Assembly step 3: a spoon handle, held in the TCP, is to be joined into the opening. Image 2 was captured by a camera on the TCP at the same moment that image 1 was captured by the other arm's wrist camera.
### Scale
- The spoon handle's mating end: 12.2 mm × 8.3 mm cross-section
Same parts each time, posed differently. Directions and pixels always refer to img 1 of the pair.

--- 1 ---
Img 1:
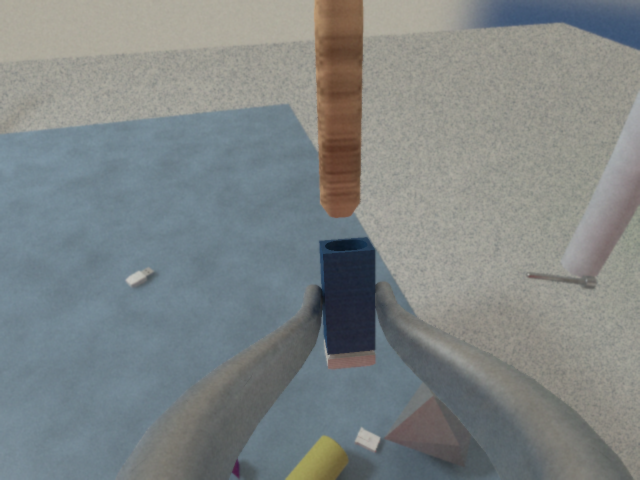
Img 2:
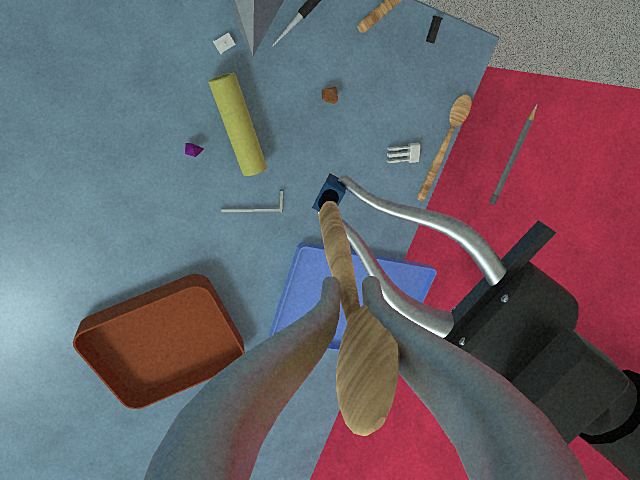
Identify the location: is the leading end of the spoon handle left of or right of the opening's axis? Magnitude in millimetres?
left, 1.6 mm

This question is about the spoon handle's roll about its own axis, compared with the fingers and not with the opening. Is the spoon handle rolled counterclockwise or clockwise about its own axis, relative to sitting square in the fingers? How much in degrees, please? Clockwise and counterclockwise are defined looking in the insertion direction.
clockwise, 30°

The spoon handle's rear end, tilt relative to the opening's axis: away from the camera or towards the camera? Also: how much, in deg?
towards, 9°

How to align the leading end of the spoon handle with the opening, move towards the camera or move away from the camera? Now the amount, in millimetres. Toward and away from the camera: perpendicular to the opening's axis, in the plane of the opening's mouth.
away, 1.6 mm

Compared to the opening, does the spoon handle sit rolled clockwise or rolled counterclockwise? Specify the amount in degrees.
0°
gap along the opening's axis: 10.8 mm

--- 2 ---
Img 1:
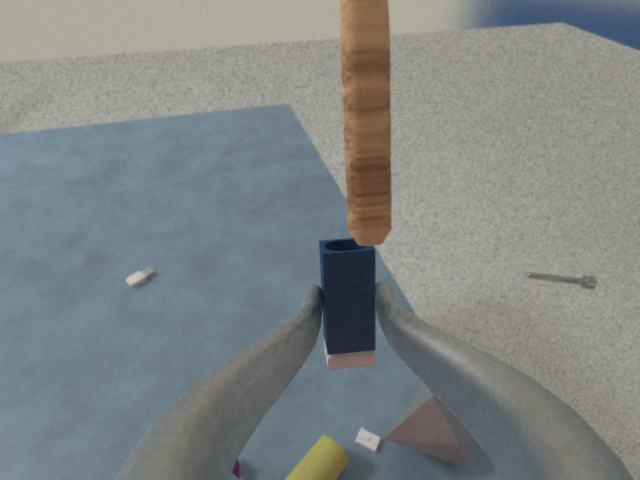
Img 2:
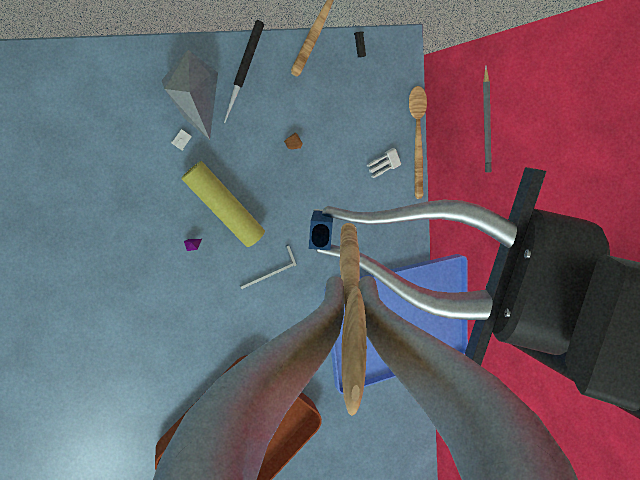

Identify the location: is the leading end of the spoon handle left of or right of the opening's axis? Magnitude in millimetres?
right, 7.2 mm

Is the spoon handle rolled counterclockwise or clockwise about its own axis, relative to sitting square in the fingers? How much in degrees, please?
clockwise, 4°

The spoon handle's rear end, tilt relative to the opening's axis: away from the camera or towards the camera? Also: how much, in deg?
away, 1°

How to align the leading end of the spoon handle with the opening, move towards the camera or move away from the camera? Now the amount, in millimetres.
away, 14.1 mm

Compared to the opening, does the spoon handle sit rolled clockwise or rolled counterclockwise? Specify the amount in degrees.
counterclockwise, 1°
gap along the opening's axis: 5.7 mm

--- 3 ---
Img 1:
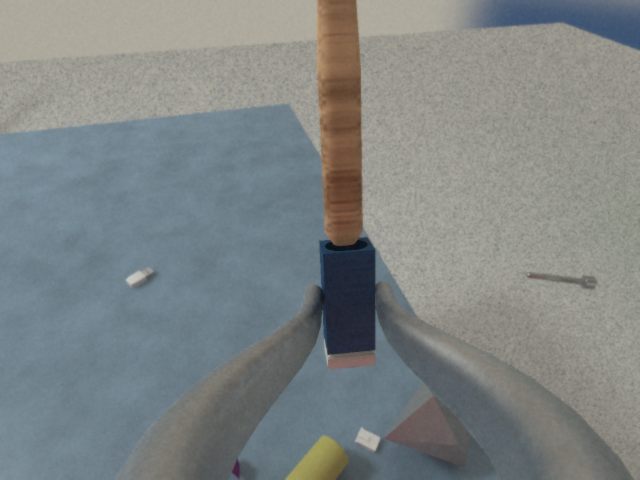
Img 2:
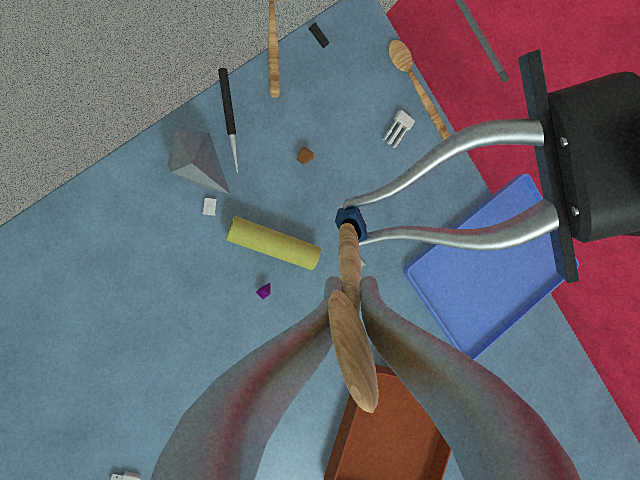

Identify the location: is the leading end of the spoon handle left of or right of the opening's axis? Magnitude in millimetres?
left, 0.6 mm

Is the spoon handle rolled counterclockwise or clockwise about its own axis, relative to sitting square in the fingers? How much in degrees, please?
counterclockwise, 24°

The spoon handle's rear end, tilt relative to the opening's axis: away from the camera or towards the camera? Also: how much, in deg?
towards, 2°

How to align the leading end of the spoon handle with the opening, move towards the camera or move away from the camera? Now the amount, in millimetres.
towards, 1.6 mm

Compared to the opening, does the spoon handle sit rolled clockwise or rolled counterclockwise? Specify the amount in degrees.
counterclockwise, 1°
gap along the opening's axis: 0.2 mm

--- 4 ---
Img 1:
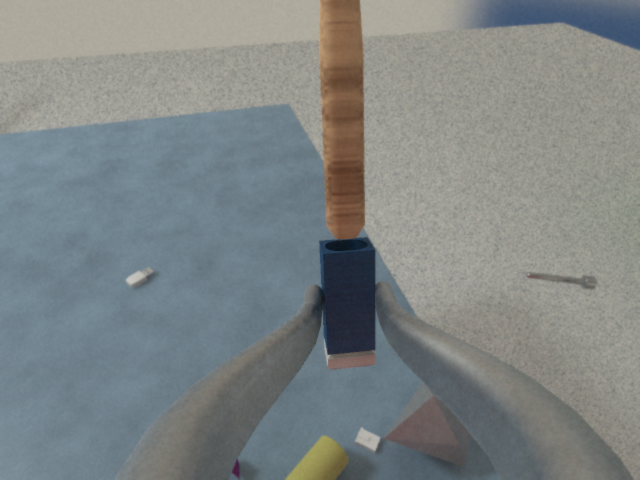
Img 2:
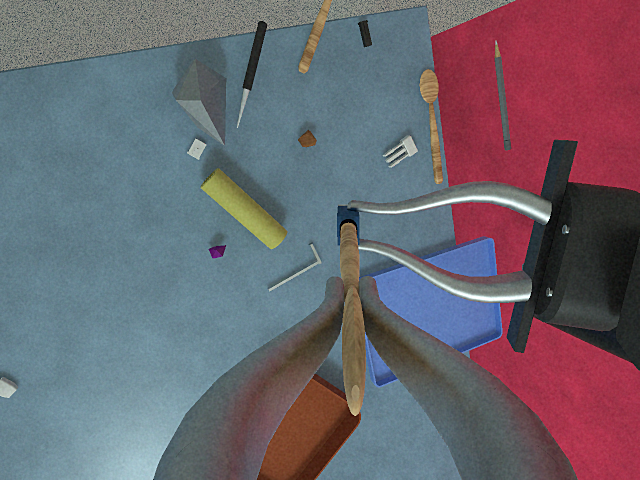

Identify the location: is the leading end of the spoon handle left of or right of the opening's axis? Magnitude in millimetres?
0.0 mm

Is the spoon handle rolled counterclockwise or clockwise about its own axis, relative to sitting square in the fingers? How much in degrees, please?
0°

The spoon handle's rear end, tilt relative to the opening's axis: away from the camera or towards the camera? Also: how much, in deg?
0°

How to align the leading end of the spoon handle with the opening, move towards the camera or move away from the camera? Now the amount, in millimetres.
0.0 mm

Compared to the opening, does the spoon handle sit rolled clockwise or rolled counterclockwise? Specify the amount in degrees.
0°
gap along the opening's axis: 2.9 mm

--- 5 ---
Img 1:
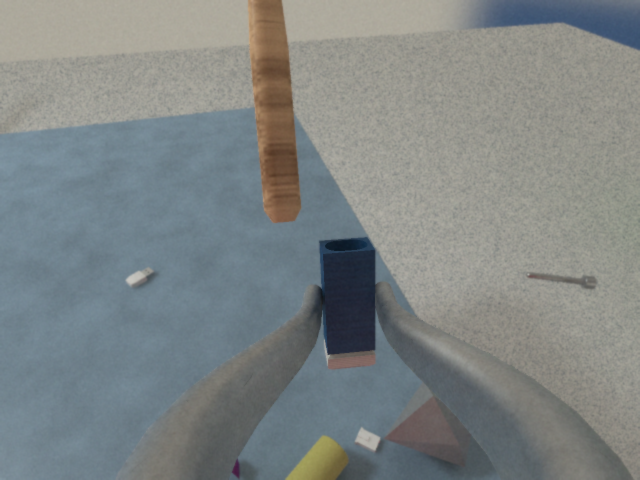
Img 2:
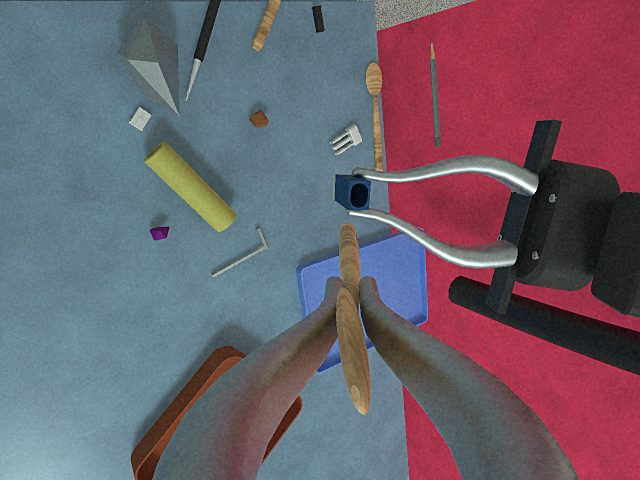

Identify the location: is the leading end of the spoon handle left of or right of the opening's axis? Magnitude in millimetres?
left, 19.6 mm

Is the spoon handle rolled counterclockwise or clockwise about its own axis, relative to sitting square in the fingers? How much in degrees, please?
counterclockwise, 13°

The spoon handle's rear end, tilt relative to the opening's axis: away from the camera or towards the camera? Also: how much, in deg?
away, 13°

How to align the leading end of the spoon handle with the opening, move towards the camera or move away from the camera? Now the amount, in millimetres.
towards, 5.4 mm

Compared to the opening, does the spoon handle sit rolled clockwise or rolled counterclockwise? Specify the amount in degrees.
counterclockwise, 17°
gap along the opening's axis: 7.2 mm
